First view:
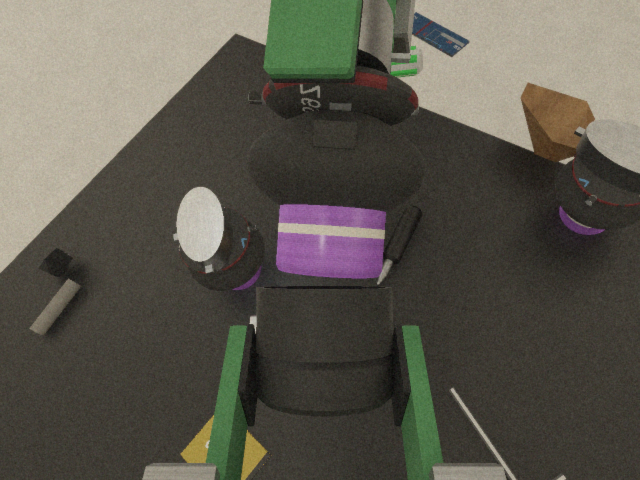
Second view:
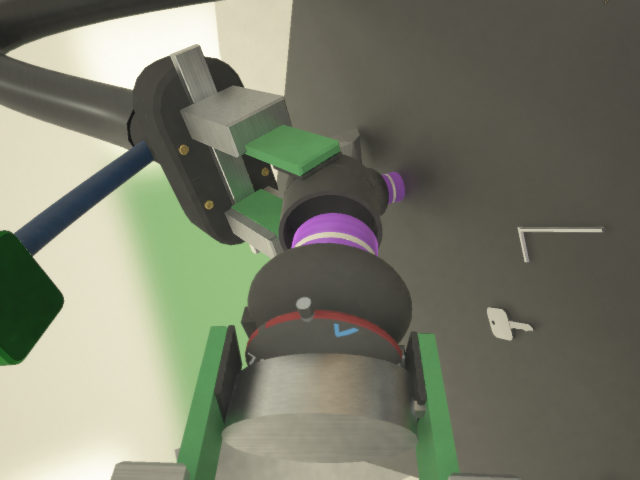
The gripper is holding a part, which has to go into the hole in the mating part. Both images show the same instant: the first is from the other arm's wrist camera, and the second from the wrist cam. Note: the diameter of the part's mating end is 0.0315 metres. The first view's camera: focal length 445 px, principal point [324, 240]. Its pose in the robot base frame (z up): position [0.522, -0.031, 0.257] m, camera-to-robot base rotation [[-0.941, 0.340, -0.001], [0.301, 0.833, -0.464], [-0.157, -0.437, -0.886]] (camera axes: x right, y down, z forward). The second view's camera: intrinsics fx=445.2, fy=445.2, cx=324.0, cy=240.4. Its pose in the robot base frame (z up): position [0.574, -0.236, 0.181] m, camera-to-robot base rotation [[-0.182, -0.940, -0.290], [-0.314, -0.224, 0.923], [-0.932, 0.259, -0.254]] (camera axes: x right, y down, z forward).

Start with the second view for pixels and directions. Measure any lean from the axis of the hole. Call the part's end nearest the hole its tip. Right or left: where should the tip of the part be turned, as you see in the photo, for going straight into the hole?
left

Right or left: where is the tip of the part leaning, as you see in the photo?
right

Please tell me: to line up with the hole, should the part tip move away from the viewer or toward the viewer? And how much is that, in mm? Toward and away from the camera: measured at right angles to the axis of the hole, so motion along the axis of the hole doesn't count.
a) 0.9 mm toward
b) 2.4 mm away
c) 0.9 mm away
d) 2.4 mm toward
a

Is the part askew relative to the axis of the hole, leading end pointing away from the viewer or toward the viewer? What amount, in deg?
5° toward

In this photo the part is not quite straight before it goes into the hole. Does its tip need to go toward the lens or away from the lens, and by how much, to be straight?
Away from the lens, 5°
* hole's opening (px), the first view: [324, 287]
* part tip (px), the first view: [328, 272]
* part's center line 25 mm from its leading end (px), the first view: [334, 188]
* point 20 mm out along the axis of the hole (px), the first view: [324, 219]
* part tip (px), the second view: [335, 244]
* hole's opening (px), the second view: [330, 235]
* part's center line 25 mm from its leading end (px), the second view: [330, 295]
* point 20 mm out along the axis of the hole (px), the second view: [330, 270]
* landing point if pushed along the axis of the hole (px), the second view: [335, 237]
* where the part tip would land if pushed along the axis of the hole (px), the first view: [328, 287]

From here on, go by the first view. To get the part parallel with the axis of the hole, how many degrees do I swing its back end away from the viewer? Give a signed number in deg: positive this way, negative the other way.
5

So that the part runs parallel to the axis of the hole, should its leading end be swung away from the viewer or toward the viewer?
toward

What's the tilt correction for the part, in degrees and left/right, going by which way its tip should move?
4° right

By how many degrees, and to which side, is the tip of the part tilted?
4° to the left

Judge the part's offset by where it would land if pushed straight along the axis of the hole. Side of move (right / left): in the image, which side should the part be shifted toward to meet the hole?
Left

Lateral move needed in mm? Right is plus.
-1.3 mm
